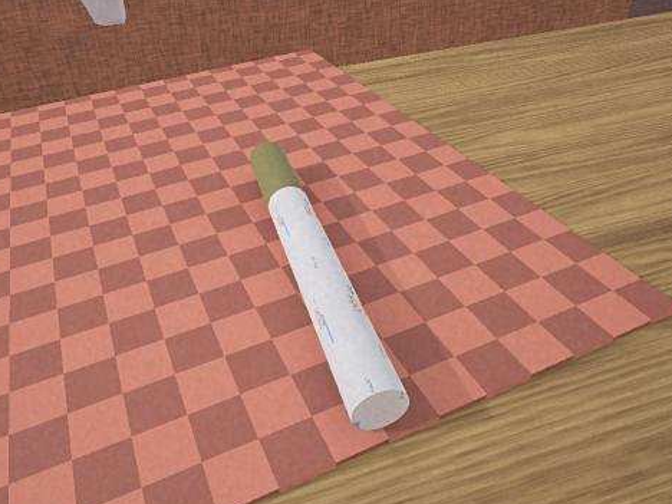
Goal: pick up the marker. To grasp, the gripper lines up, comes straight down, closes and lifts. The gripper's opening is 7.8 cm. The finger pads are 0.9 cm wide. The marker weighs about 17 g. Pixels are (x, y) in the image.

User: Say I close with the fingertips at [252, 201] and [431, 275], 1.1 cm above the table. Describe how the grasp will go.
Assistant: It slips out of the fingers as they lift.
